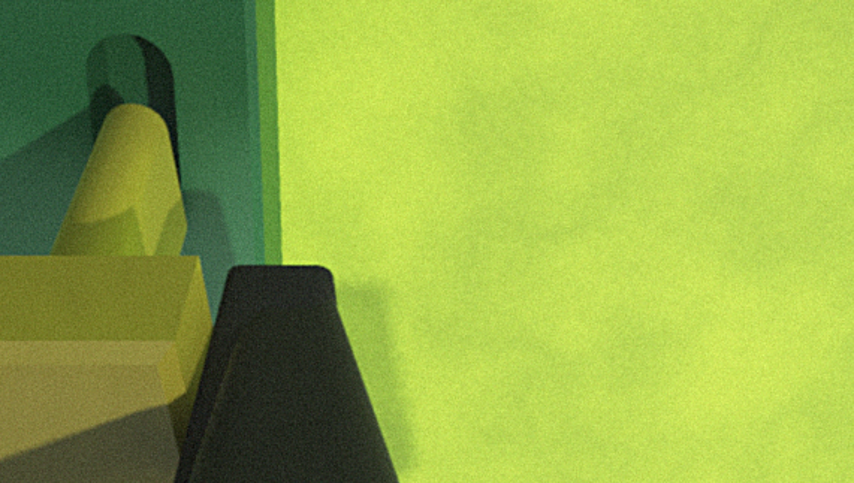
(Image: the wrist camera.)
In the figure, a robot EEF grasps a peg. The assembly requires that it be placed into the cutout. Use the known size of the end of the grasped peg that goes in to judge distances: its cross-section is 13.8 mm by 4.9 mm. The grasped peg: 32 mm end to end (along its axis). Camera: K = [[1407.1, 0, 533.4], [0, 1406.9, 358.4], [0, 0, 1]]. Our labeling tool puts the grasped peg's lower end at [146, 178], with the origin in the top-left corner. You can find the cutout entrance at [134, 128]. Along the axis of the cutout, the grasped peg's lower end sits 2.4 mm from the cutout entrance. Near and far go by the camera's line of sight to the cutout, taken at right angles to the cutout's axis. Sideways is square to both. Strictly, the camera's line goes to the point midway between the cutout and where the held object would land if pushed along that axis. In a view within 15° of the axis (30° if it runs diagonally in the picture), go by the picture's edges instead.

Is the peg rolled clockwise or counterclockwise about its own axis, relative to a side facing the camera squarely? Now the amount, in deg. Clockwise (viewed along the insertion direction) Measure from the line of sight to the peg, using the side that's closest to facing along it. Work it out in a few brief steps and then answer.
Across its leading end, its midline runs from [116, 178] to [177, 178]
Square to the camera, that would run from [116, 167] to [176, 188]
So it's rolled about 26° counterclockwise
=> 26° counterclockwise
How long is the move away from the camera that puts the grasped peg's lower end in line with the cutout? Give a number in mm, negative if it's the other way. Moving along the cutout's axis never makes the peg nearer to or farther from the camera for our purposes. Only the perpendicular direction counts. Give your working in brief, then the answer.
Leading end at [146, 178], cutout at [134, 128]
Gap along the axis ≈ 2.4 mm
Pushed straight in, it lands at [153, 165]
Its miss has a component of 24.5 px farther from the camera
Scale that way ≈ 10.96 px/mm
Offset = 24.5 / 10.96 = 2.2 mm
=> -2.2
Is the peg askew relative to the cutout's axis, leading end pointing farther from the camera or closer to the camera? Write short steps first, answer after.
Leading end at [146, 178]
30 mm back along its center line: [52, 446]
If it were straight, that would be at [47, 383]
The difference has a component of 60.0 px farther from the camera
At about 12.62 px/mm, that's 60.0 / 12.62 = 4.8 mm
Its back end leans asin(4.8 / 30) = 9° that way, so its leading end points closer to the camera
=> Closer
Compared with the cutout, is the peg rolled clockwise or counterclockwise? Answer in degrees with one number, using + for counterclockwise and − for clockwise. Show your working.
Across its leading end, its midline runs from [116, 178] to [177, 178]
Matched to the cutout, that would run from [116, 176] to [177, 179]
So it's rolled about 4° counterclockwise
=> +4
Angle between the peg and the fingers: 0°
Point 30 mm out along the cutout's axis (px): [31, 318]
